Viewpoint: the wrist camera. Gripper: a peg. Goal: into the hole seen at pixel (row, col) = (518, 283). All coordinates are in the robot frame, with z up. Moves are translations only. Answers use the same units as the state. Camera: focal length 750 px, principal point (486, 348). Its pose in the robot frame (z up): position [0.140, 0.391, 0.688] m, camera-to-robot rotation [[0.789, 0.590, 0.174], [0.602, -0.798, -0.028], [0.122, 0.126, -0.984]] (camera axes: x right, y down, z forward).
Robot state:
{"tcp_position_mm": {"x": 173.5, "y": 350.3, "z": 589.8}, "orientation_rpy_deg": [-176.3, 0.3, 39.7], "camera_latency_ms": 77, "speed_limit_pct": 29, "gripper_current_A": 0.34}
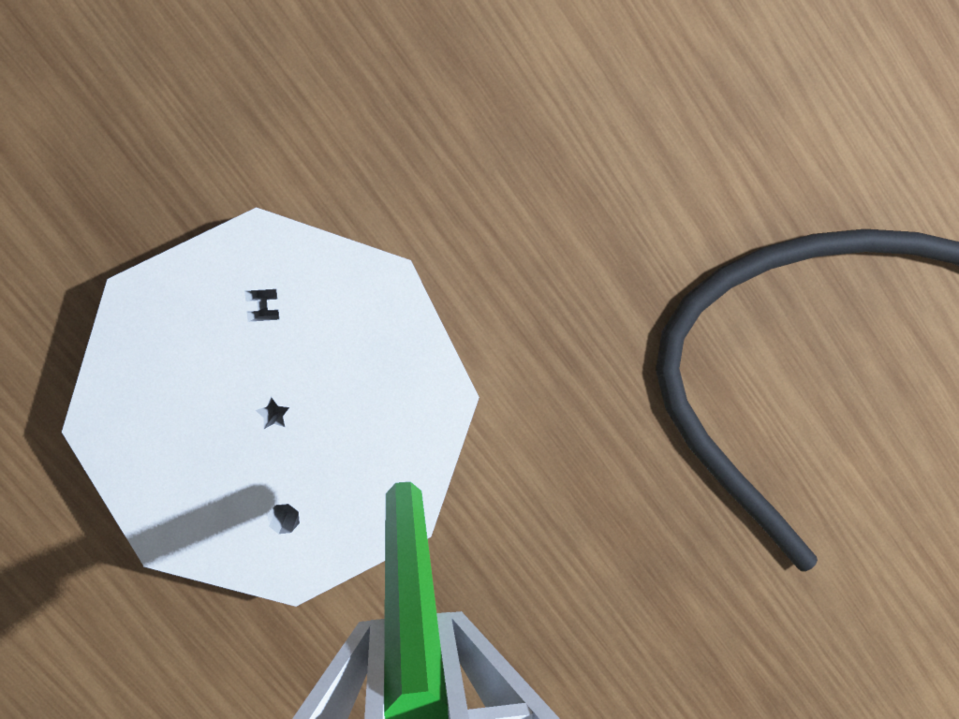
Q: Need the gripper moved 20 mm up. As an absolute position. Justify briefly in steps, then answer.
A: Now at {"x": 173.5, "y": 350.3, "z": 589.8}
Move by {"x": 0.0, "y": 0.0, "z": 20.0}
x: 173.5 + 0.0 = 173.5
y: 350.3 + 0.0 = 350.3
z: 589.8 + 20.0 = 609.8
Answer: {"x": 173.5, "y": 350.3, "z": 609.8}

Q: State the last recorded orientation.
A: [-176.3, 0.3, 39.7]

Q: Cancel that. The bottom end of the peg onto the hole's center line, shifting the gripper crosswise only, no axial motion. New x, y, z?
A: {"x": 160.6, "y": 320.0, "z": 589.8}
